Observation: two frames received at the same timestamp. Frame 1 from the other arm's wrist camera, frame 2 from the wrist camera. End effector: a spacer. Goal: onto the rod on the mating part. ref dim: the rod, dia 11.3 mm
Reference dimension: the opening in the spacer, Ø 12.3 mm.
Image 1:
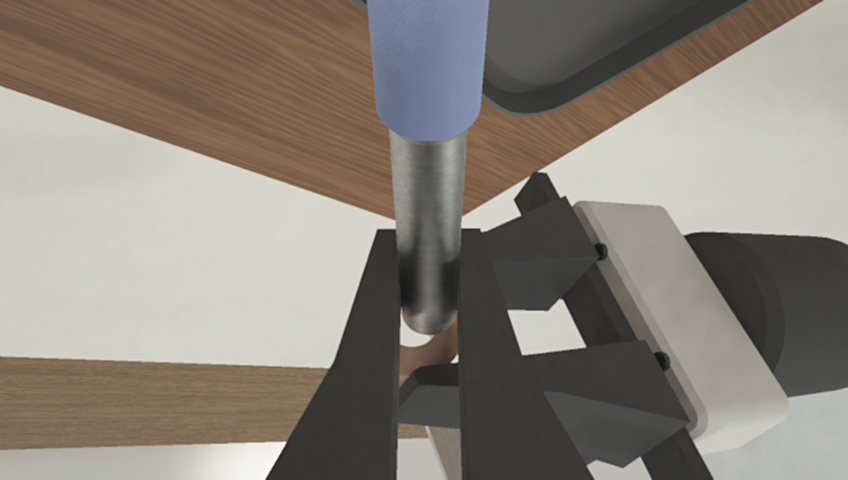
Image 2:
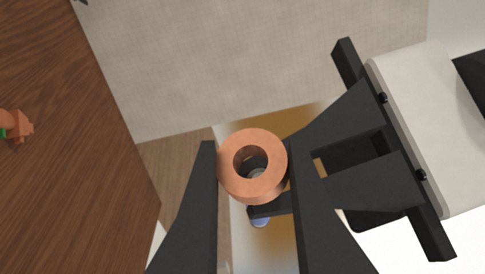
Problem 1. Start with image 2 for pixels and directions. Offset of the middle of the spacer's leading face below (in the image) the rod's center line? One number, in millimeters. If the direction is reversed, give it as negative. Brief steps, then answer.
Leading end at (255, 171), rod at (260, 182)
Gap along the axis ≈ 2.8 mm
Pushed straight on, it lands at (255, 172)
Its miss has a component of 9.4 px up in the image
Scale that way ≈ 2.69 px/mm
Offset = 9.4 / 2.69 = 3.5 mm
So: -3.5
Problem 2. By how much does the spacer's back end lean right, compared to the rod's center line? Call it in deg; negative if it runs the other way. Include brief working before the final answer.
Leading end at (255, 171)
10 mm back along its center line: (250, 161)
If it were straight, that would be at (255, 165)
The difference has a component of 4.9 px left
At about 2.96 px/mm, that's 4.9 / 2.96 = 1.7 mm
Its back end leans asin(1.7 / 10) = 10° that way, so its leading end points right
So: -10
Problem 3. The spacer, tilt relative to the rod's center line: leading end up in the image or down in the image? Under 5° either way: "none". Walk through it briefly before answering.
Leading end at (255, 171)
10 mm back along its center line: (250, 161)
If it were straight, that would be at (255, 165)
The difference has a component of 4.1 px up in the image
At about 2.89 px/mm, that's 4.1 / 2.89 = 1.4 mm
Its back end leans asin(1.4 / 10) = 8° that way, so its leading end points down in the image
So: Down
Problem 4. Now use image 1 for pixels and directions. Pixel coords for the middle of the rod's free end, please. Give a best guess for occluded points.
(428, 315)
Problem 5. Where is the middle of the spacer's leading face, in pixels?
(410, 319)
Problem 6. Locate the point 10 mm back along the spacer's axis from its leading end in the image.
(403, 335)
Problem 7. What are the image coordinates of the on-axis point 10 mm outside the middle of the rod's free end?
(428, 337)
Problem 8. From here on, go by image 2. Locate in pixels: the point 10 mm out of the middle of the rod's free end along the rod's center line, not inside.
(261, 177)
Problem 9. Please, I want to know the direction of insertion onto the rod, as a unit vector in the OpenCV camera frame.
[0.03, 0.28, 0.96]
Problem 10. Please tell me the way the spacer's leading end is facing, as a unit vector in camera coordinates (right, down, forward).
[0.20, 0.41, 0.89]
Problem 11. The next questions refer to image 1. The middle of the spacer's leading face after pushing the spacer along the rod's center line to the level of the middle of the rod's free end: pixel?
(410, 312)
